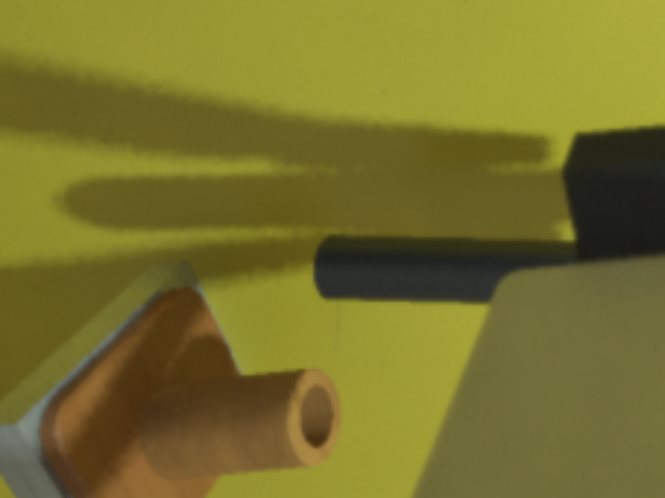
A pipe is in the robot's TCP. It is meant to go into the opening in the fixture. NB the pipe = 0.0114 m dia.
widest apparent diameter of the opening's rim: 63 px
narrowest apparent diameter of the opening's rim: 33 px
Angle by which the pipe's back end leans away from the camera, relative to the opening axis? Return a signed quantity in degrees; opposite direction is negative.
-0.6
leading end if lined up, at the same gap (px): [380, 410]
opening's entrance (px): [317, 416]
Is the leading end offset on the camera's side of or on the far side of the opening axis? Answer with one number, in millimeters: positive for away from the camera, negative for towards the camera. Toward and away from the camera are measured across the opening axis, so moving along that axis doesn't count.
-15.0
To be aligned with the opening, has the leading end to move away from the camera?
yes
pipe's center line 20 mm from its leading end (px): [442, 270]
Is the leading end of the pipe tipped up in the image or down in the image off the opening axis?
up
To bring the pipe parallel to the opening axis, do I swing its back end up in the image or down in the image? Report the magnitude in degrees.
7.3° up
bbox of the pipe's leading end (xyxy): [313, 234, 348, 299]
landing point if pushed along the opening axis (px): [262, 274]
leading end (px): [331, 267]
